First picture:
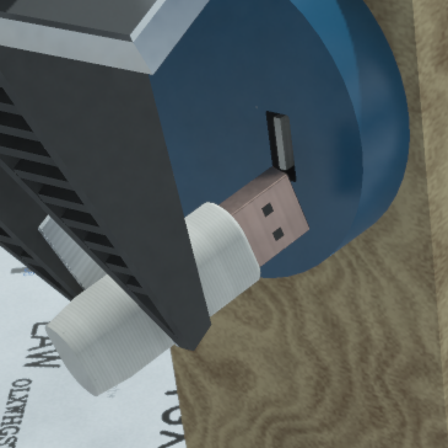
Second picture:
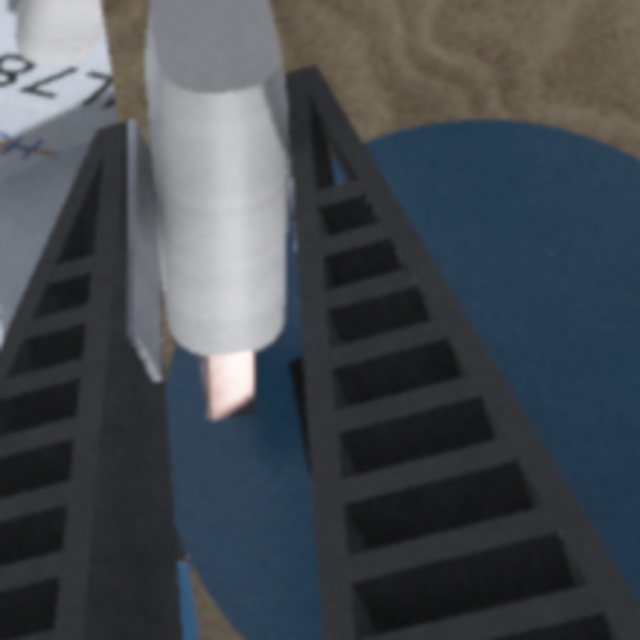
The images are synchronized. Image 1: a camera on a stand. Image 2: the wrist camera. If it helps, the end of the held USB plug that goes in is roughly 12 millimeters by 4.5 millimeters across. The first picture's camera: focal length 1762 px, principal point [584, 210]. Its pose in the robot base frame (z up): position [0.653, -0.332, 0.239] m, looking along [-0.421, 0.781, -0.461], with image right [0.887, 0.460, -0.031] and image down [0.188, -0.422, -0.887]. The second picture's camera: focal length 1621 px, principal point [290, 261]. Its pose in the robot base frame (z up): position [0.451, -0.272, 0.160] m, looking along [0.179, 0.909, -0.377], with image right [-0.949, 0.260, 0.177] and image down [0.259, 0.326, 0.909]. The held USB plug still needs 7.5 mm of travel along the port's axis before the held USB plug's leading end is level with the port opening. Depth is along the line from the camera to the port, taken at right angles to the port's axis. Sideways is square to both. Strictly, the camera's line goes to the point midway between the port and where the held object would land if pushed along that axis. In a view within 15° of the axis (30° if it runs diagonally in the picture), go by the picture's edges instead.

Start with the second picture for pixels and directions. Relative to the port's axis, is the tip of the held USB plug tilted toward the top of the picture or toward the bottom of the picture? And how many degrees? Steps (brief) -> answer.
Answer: Tip at [223, 367]
30 mm back along its center line: [217, 157]
If it were straight, that would be at [123, 265]
The difference has a component of 111.5 px toward the top of the picture
At about 11.38 px/mm, that's 111.5 / 11.38 = 9.8 mm
Its rear end leans asin(9.8 / 30) = 19° that way, so its tip points toward the bottom of the picture
Final answer: down, 19°

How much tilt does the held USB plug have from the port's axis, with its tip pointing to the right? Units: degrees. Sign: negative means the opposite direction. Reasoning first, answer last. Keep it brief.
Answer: Tip at [223, 367]
30 mm back along its center line: [217, 157]
If it were straight, that would be at [123, 265]
The difference has a component of 82.0 px to the right
At about 11.77 px/mm, that's 82.0 / 11.77 = 7.0 mm
Its rear end leans asin(7.0 / 30) = 13° that way, so its tip points to the left
Final answer: -13

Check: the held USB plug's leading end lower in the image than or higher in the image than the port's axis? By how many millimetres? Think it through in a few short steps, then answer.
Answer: Tip at [223, 367], port at [322, 412]
Gap along the axis ≈ 7.5 mm
Pushed straight in, it lands at [243, 388]
Its miss has a component of 28.9 px toward the top of the picture
Scale that way ≈ 9.62 px/mm
Offset = 28.9 / 9.62 = 3.0 mm
Final answer: higher, 3.0 mm

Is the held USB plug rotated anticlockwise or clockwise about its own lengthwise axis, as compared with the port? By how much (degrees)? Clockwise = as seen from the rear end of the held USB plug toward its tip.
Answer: anticlockwise, 1°

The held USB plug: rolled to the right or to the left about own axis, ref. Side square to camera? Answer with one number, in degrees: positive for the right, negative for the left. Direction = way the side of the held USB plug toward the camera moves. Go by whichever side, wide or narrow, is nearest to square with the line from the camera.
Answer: 7

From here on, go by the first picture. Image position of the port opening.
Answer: [281, 146]

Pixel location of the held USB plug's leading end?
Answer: [291, 197]

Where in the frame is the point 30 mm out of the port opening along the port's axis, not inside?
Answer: [161, 221]

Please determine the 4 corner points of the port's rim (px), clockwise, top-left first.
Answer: [265, 110], [288, 115], [296, 182], [273, 177]

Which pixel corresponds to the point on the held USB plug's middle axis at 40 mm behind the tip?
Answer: [93, 344]

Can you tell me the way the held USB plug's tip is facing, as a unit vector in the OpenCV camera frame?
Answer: [0.69, -0.57, 0.45]

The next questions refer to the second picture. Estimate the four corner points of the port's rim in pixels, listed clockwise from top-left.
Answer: [287, 360], [334, 348], [357, 466], [309, 477]

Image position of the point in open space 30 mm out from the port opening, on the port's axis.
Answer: [245, 322]

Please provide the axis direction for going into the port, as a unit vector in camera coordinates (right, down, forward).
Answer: [0.23, 0.33, 0.91]

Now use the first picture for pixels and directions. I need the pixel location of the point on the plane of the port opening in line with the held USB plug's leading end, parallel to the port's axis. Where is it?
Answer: [319, 178]
